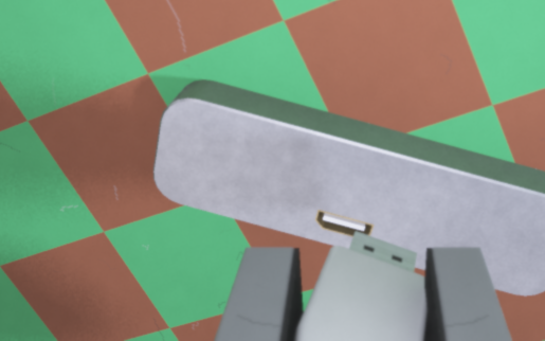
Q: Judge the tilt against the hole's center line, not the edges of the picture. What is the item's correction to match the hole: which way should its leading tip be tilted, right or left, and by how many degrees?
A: Left, 7.9 degrees
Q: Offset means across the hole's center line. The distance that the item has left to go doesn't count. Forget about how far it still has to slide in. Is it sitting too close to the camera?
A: Yes
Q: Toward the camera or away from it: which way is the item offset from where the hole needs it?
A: Toward
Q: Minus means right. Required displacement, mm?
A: 10 mm
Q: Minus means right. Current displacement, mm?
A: -10 mm
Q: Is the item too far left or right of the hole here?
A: right
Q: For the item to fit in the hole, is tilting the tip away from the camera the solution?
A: No
